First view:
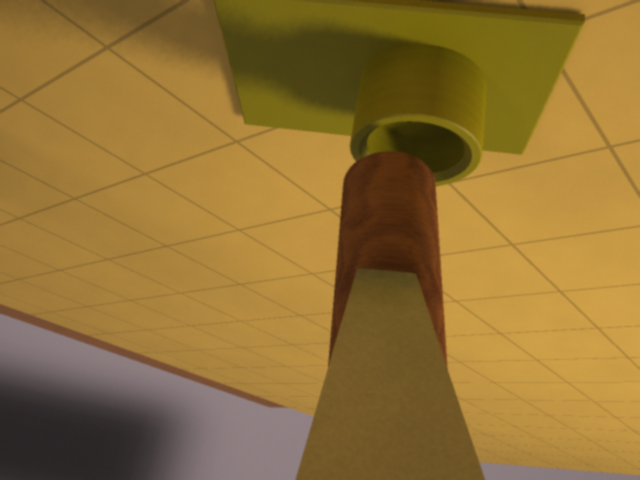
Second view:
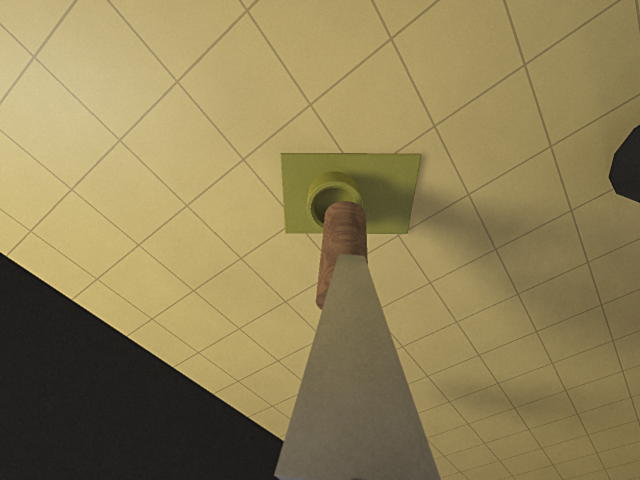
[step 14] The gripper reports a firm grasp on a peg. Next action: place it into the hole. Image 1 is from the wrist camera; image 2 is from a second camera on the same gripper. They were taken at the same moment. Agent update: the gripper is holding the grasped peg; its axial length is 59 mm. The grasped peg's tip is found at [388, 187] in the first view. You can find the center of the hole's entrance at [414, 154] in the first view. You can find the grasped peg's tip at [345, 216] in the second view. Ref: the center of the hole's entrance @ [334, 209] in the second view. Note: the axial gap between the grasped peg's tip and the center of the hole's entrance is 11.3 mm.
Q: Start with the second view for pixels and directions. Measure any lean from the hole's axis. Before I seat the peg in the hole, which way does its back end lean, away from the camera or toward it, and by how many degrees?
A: Away from the camera, by 17 degrees.

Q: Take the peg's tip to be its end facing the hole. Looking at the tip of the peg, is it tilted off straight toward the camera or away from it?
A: Toward

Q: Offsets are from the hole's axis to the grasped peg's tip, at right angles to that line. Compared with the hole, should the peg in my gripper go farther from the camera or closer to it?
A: It should go closer to the camera.

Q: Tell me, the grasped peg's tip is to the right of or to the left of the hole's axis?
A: right

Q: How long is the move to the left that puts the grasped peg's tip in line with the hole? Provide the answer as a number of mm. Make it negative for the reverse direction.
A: 6

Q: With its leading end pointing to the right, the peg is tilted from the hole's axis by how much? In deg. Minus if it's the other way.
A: 8

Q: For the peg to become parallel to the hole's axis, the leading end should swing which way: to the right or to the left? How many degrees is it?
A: left, 8°

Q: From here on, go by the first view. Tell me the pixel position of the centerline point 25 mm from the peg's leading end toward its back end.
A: [388, 256]

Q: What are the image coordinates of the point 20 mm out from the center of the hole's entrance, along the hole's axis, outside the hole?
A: [407, 218]

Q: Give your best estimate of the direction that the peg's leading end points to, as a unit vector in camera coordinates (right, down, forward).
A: [0.09, -0.73, 0.68]

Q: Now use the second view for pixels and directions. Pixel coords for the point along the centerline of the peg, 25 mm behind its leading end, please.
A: [344, 248]

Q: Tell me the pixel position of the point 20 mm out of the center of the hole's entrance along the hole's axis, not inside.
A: [336, 222]

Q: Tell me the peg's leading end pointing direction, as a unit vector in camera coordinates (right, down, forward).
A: [0.09, -0.73, 0.68]

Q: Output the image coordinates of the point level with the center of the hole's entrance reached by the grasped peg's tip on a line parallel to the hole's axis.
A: [343, 209]

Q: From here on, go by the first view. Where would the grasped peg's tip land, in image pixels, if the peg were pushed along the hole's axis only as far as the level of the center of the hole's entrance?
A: [393, 151]
